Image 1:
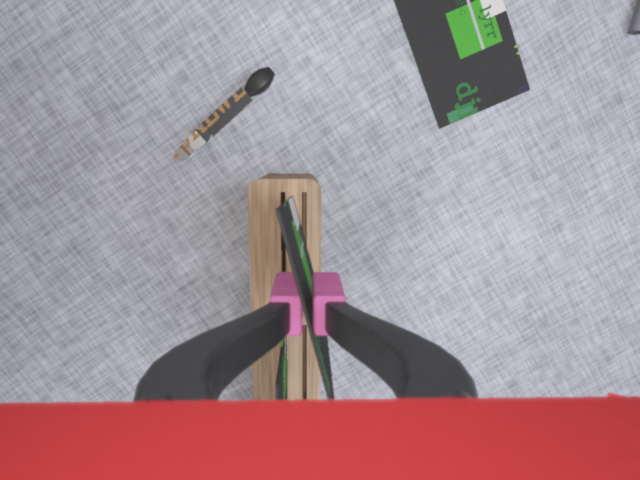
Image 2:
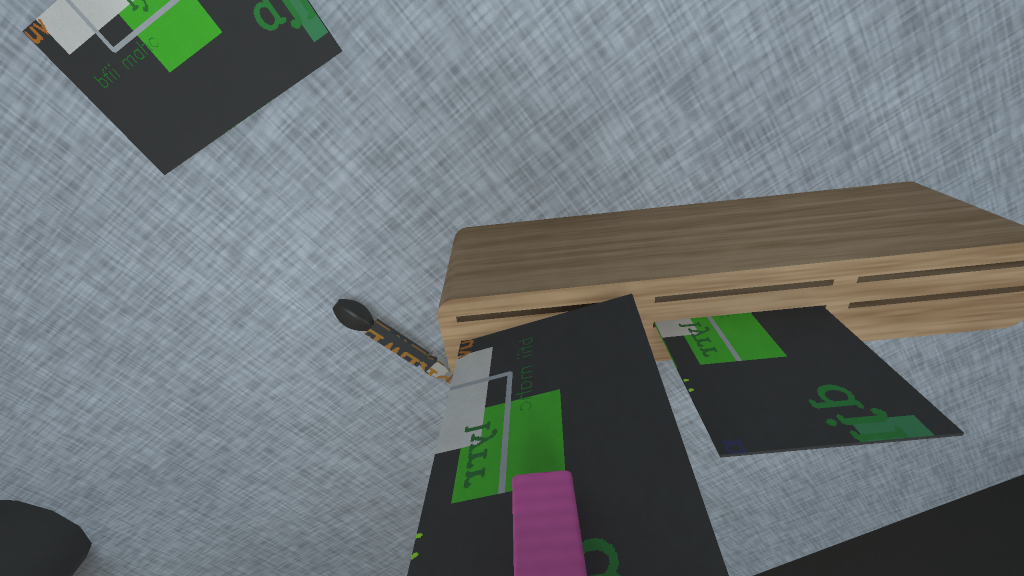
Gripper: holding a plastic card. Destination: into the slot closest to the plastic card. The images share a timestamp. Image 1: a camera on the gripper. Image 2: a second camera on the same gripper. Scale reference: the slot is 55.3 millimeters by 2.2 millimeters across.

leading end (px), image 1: (308, 255)
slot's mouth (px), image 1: (304, 252)
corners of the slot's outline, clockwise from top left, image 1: (302, 192), (307, 192), (307, 310), (302, 310)
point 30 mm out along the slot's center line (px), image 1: (304, 270)
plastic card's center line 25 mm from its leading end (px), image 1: (308, 267)
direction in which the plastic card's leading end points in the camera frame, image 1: [-0.02, -0.14, 0.99]
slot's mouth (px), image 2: (543, 310)
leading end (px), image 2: (543, 319)
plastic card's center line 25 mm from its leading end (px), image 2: (544, 376)
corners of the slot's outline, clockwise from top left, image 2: (456, 316), (631, 299), (630, 305), (457, 322)
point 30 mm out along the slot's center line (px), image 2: (552, 375)
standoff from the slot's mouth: 7.1 mm
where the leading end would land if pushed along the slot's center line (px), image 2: (541, 306)
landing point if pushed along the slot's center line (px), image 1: (308, 251)

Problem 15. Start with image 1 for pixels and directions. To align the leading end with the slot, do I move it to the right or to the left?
left

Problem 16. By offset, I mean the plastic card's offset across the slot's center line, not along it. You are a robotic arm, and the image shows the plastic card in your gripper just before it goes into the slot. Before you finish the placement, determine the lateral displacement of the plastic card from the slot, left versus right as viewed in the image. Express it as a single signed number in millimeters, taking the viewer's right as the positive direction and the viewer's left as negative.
+1.7 mm

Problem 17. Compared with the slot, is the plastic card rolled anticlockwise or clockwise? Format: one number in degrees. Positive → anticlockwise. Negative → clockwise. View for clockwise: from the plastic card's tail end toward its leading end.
15

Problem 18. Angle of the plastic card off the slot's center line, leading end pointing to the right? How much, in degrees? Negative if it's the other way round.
0

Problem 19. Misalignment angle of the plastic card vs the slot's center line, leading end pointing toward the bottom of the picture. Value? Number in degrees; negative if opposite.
4

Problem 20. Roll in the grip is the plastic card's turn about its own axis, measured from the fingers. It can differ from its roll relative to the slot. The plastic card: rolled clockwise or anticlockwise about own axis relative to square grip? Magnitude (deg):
anticlockwise, 15°
